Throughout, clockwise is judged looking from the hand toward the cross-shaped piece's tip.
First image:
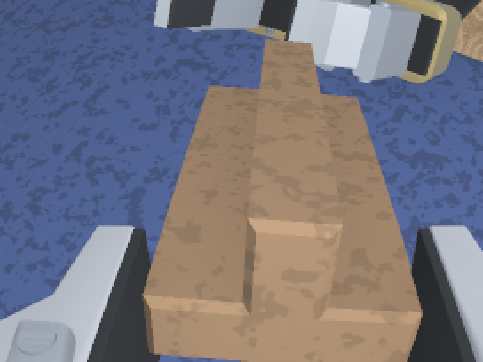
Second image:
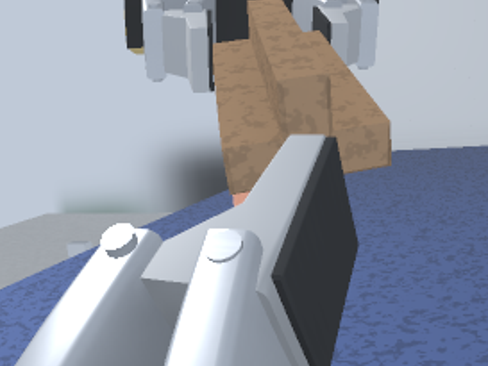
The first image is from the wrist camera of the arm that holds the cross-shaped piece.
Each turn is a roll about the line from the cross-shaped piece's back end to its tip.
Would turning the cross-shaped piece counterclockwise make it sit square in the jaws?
yes
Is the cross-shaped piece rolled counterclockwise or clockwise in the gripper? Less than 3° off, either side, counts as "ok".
clockwise
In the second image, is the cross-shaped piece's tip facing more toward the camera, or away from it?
toward
